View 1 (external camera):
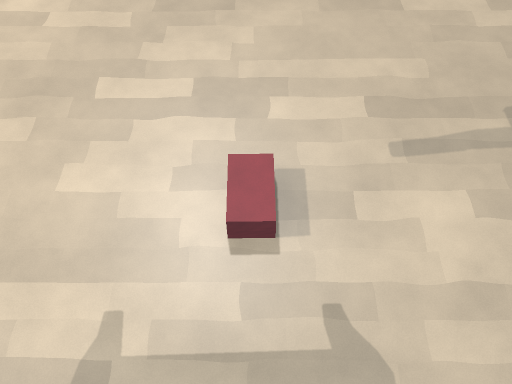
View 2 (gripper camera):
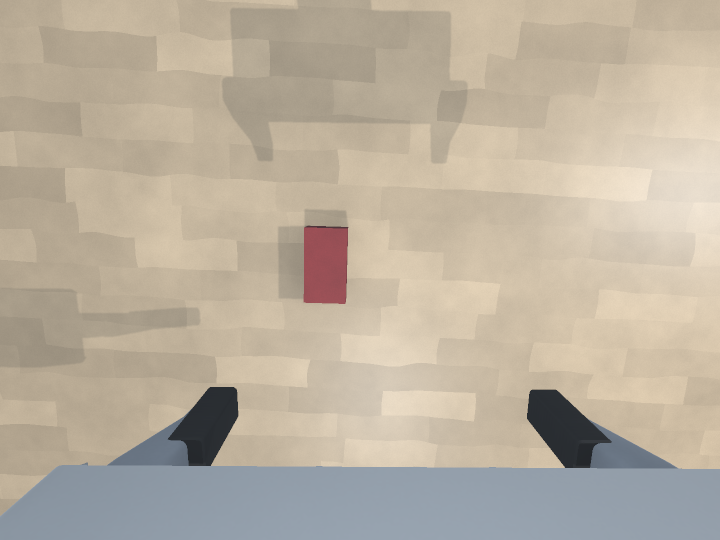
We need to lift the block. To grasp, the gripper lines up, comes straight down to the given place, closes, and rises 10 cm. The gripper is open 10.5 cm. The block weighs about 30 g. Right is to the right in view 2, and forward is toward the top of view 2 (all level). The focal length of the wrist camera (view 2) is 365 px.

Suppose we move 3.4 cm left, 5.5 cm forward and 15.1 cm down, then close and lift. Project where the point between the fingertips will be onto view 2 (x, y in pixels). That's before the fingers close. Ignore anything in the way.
(323, 225)

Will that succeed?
Yes.
